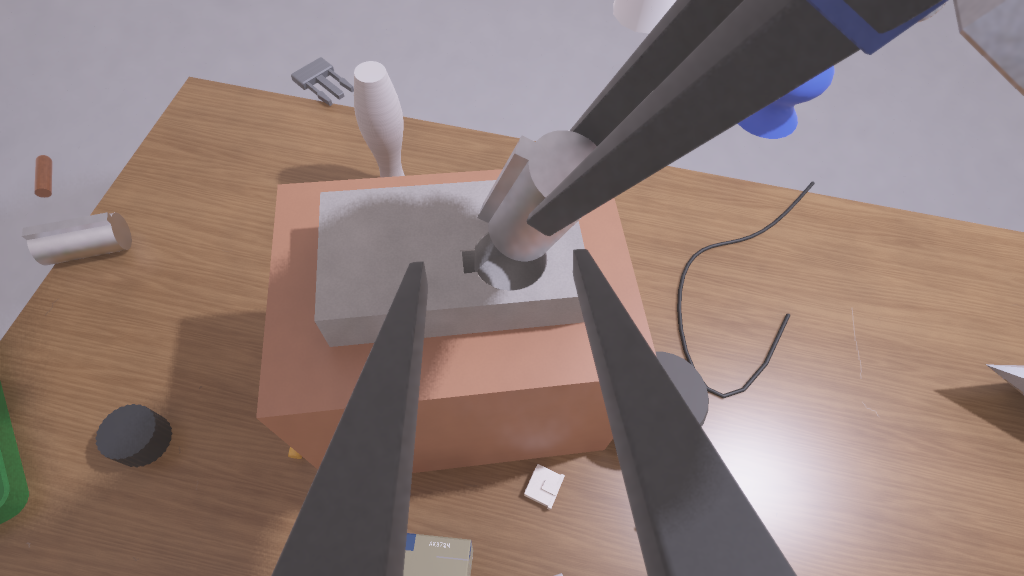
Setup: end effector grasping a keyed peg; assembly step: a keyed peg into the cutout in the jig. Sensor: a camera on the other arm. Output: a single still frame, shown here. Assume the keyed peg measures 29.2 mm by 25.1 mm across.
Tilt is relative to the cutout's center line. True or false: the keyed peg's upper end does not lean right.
false
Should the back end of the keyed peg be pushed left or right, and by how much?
Left, 15°
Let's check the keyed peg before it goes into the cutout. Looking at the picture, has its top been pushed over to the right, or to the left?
Right
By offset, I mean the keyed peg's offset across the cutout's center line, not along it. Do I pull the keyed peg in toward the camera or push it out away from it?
Pull it in toward the camera, 3.2 mm.
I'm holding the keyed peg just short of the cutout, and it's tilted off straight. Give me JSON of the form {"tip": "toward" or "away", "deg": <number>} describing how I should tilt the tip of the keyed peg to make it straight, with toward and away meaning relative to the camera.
{"tip": "toward", "deg": 12}
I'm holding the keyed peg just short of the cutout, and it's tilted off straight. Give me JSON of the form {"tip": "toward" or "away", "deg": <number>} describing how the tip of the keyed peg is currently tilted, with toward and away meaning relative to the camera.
{"tip": "away", "deg": 12}
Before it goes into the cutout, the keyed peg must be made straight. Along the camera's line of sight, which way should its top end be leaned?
Away from the camera
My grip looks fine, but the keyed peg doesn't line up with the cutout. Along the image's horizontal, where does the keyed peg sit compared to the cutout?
To the right of it.
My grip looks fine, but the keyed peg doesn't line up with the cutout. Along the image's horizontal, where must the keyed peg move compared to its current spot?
To the left of it.
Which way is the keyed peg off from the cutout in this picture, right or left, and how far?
Right, 3.4 mm
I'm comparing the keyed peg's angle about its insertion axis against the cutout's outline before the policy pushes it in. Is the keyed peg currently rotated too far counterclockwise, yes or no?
No.
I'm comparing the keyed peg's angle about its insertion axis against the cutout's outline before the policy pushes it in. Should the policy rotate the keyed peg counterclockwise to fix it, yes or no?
Yes.
